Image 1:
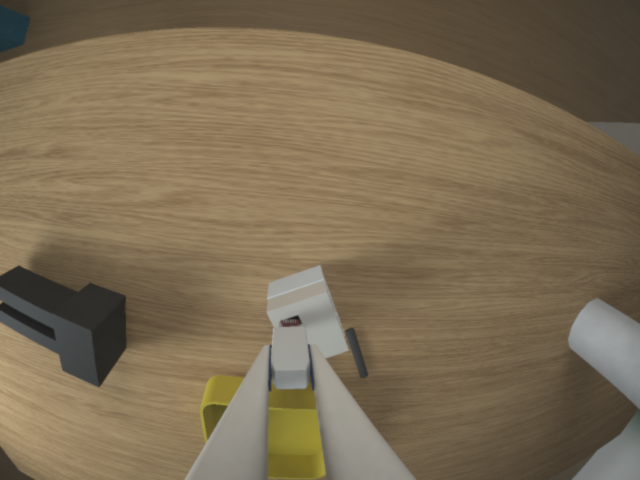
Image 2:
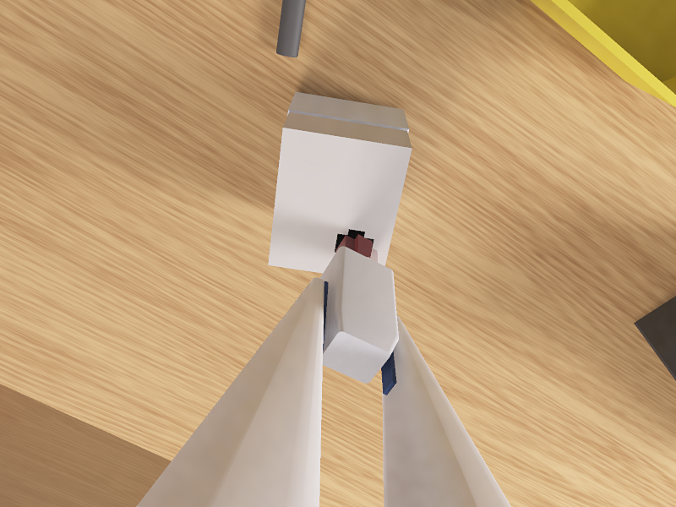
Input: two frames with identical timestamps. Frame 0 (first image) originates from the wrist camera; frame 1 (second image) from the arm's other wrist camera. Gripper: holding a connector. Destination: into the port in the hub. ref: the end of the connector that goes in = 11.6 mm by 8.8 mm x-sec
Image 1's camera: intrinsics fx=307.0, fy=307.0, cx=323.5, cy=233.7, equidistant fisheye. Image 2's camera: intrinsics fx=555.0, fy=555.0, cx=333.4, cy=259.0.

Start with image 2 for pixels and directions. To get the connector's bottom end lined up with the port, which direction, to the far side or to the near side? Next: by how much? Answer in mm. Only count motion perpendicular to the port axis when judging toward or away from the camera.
Near side, 0.6 mm
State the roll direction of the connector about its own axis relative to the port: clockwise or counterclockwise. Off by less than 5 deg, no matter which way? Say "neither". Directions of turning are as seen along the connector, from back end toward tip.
Clockwise
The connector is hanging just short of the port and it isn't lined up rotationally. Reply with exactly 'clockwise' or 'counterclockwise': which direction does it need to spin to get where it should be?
counterclockwise
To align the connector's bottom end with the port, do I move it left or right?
Left
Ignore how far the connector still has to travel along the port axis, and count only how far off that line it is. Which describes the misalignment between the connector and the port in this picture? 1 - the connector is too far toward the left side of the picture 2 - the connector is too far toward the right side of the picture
2
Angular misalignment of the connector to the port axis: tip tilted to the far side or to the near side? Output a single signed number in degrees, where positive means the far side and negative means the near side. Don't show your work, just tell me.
-1
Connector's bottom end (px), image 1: [289, 324]
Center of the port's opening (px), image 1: [291, 322]
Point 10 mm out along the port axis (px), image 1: [291, 331]
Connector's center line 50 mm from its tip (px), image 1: [290, 377]
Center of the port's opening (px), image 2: [354, 245]
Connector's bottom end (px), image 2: [356, 250]
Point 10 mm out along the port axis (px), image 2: [353, 261]
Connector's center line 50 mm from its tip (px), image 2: [354, 352]
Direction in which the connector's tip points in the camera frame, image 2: [0.05, -0.52, 0.86]
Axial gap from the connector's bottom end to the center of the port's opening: 2.0 mm
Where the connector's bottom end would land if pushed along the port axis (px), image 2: [356, 247]
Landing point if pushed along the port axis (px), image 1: [289, 322]
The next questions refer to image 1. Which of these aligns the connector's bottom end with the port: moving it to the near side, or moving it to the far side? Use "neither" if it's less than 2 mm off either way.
neither
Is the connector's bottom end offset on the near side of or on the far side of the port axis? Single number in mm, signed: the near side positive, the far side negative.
+0.1
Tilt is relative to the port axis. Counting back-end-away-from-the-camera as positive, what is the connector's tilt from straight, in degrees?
-2 degrees
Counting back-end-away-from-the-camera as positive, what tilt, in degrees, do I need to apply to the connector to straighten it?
2 degrees
